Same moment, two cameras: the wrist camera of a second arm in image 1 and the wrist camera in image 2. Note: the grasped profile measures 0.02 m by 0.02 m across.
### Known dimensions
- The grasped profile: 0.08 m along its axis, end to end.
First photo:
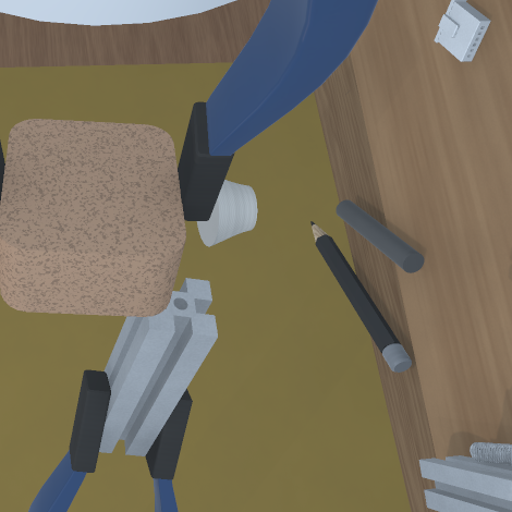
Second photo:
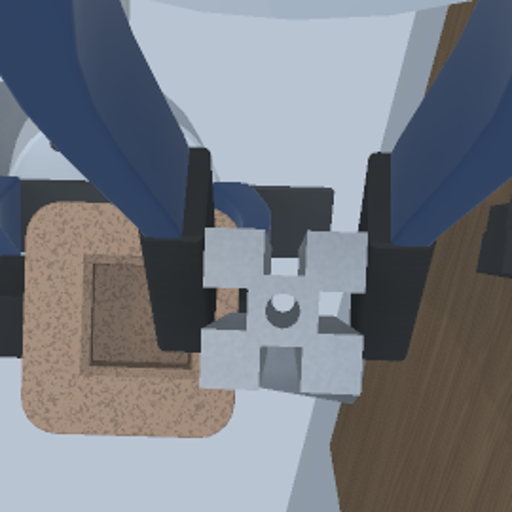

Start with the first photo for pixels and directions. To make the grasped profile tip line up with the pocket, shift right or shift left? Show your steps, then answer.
Leading end at (180,303), pocket at (94,246)
Gap along the axis ≈ 17.9 mm
Pushed straight in, it lands at (191,264)
Its miss has a component of 99.1 px right
Scale that way ≈ 3.68 px/mm
Offset = 99.1 / 3.68 = 26.9 mm
Final answer: Left
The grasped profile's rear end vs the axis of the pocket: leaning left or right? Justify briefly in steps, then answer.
Leading end at (180,303)
50 mm back along its center line: (137,388)
If it were straight, that would be at (156,390)
The difference has a component of 18.7 px left
At about 2.94 px/mm, that's 18.7 / 2.94 = 6.4 mm
Its rear end leans asin(6.4 / 50) = 7° that way, so its leading end points right
Final answer: Left
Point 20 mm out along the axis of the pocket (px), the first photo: (89,291)
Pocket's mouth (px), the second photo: (142,317)
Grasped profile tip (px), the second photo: (283,300)
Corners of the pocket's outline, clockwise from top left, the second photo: (92,263), (196,267), (192,370), (89,366)
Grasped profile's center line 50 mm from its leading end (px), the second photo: (283,306)
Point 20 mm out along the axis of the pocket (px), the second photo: (143,320)
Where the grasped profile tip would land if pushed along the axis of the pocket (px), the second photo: (272,299)
